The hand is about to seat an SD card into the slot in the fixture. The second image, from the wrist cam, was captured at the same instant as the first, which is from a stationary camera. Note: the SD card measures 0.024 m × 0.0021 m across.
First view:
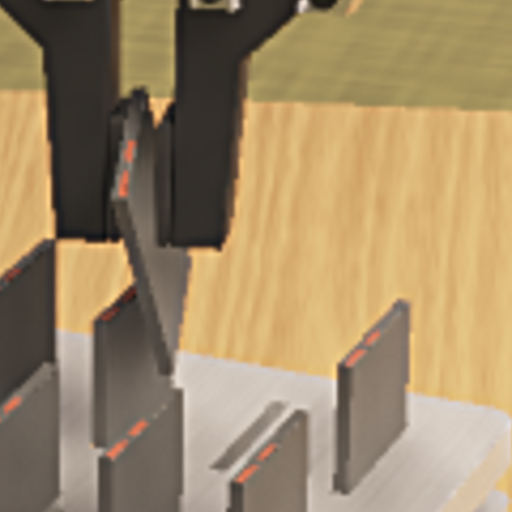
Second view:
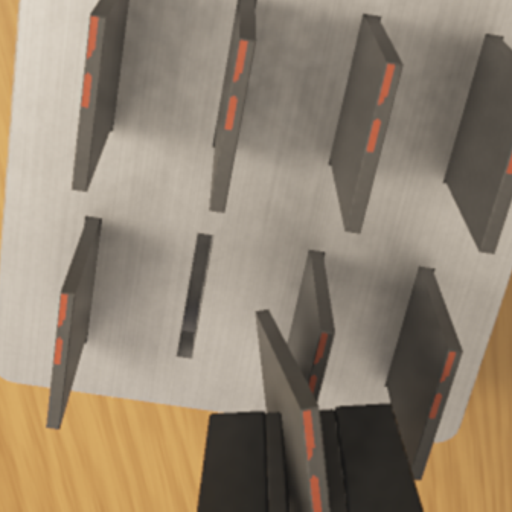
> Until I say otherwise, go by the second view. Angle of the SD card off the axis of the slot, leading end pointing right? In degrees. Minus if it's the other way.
-8
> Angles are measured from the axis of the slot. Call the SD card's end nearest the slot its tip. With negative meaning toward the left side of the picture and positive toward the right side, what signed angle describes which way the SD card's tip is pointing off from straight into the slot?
-8°
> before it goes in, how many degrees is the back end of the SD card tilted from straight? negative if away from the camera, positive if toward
+19°
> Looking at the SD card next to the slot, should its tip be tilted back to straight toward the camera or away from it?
Its tip should be tilted back toward the camera.
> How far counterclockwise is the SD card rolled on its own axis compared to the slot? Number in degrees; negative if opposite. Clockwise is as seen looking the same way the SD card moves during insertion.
15
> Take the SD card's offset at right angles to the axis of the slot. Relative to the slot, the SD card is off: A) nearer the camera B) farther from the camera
B
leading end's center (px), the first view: (176, 318)
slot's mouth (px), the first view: (250, 435)
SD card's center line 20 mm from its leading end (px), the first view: (146, 209)
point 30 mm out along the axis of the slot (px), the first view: (254, 237)
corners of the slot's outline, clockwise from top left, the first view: (273, 400), (291, 403), (227, 472), (208, 468)
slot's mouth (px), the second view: (194, 297)
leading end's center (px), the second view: (270, 388)
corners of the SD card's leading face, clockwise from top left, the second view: (254, 310), (268, 308), (285, 465), (272, 467)
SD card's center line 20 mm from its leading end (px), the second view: (298, 458)
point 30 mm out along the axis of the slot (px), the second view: (180, 443)
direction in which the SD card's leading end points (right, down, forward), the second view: [-0.13, -0.02, 0.99]
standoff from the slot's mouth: 14.2 mm
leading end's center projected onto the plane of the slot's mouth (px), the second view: (268, 325)
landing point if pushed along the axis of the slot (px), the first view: (175, 410)
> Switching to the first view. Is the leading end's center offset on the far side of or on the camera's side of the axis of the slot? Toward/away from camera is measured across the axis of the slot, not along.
far side
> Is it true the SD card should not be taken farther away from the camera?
Yes
